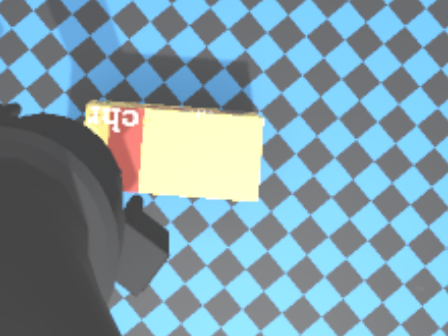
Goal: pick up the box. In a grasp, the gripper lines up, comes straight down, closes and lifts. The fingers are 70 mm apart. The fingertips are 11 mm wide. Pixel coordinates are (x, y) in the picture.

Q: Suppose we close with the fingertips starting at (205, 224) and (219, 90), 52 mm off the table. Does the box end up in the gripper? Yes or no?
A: No
